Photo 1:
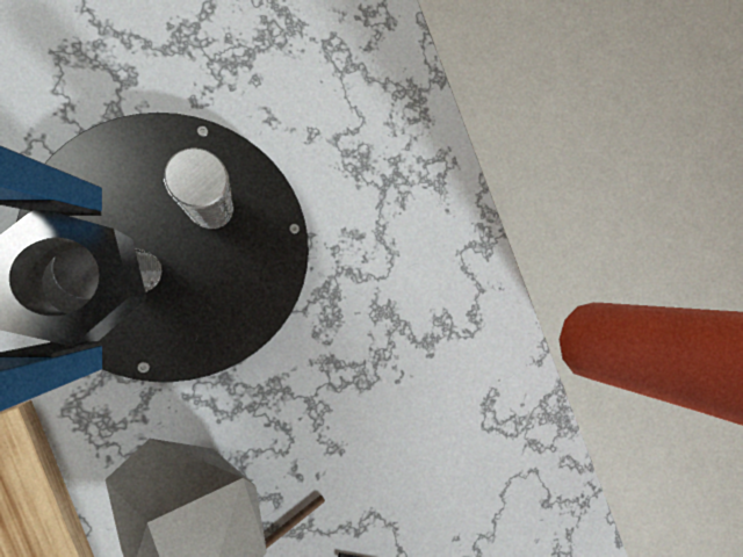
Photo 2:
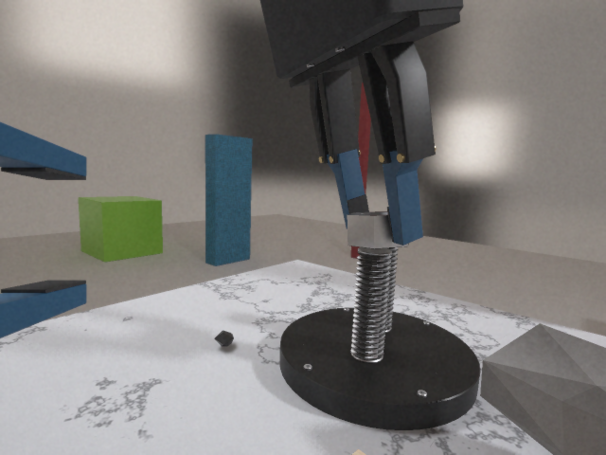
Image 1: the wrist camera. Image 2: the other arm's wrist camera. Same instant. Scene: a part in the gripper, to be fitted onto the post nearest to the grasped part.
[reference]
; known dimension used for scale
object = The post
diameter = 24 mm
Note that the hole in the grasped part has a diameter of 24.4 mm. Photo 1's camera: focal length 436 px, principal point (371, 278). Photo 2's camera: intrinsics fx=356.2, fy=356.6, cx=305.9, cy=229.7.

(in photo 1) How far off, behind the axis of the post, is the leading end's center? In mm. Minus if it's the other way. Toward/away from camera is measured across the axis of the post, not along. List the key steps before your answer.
Photo 1: leading end at (81, 281), post at (87, 268)
Photo 2: leading end at (379, 243), post at (374, 249)
Let g be the gap along the axis, d the offset away from photo 1's camera, and s the offset downward in photo 1
s ≈ 4.8 mm
In photo 1 it looks 1.4 mm out along the axis: 0.29 g + 0.96 d - 0.04 s = 1.4
In photo 2 it looks 4.2 mm out along the axis: 0.98 g - 0.12 d - 0.16 s = 4.2
Solving: g = 5.1 mm, d = 0.1 mm
Final answer: 0.1
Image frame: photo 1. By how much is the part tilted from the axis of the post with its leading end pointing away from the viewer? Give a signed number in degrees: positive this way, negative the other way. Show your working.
If it were straight, the part would be seen about 17° from end-on
It's seen about 20° from end-on
Its back end leans 20 - 17 = 3° away from the viewer, so its leading end points toward the viewer
Final answer: -3
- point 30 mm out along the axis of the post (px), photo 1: (52, 265)
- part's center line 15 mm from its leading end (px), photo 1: (62, 277)
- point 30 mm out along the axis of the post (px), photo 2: (378, 206)
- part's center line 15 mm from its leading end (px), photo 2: (379, 221)
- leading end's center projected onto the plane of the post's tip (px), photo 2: (378, 251)
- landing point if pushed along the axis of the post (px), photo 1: (86, 281)
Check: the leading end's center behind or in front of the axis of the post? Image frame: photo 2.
in front
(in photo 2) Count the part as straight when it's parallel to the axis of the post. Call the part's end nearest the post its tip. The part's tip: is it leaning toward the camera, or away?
toward
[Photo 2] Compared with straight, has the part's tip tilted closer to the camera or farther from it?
Closer to the camera.
